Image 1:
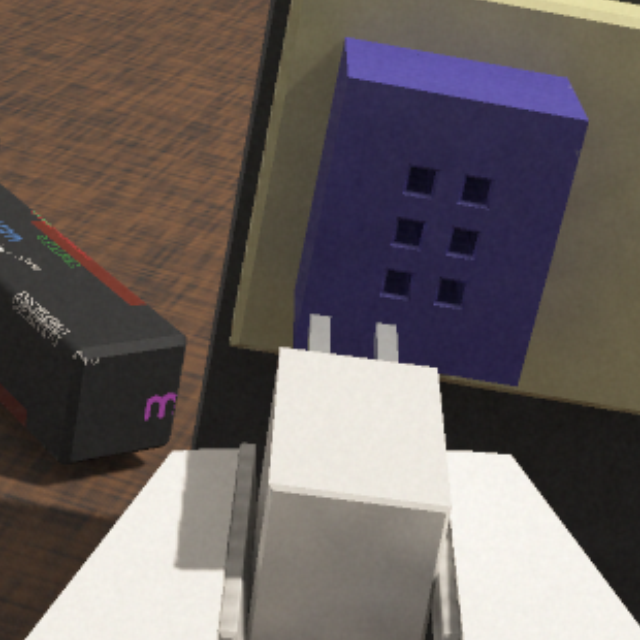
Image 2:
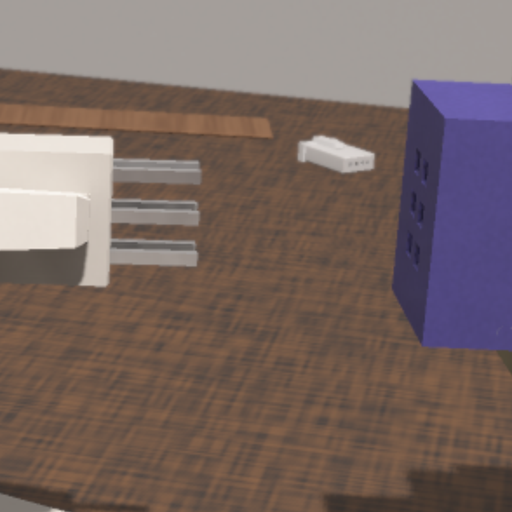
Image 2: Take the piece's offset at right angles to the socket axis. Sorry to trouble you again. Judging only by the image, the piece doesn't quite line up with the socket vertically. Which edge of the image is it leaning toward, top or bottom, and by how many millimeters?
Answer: Bottom, 2 mm

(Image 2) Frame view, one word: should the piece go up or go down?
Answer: up

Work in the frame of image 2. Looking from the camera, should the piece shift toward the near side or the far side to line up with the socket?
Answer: Near side

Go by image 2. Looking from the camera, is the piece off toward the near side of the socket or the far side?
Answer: Far side

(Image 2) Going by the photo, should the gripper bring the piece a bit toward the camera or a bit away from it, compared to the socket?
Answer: A bit toward the camera, 9 mm.
